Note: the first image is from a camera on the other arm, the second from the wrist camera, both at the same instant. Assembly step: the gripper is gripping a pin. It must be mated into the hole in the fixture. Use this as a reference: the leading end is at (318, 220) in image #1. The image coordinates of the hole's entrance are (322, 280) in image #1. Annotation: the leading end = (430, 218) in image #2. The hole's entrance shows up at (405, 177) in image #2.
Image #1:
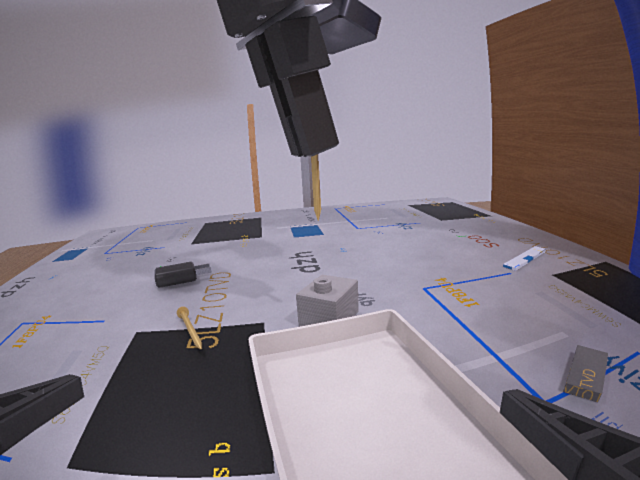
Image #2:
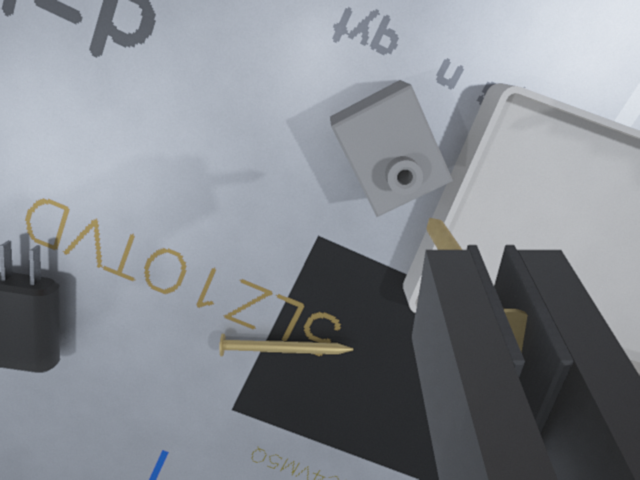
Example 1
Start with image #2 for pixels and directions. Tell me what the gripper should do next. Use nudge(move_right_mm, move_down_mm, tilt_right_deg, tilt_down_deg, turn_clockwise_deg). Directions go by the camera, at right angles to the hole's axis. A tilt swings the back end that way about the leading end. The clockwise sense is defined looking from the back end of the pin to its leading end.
nudge(-0.1, -0.9, 0, 0, 0)
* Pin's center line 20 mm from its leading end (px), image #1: (316, 191)
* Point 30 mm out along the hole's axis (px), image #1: (320, 240)
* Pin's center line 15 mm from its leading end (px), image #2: (442, 237)
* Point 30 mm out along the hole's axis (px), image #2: (420, 201)
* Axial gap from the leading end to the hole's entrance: 44 mm
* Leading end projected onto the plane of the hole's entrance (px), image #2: (405, 180)
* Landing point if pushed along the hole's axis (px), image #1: (321, 280)
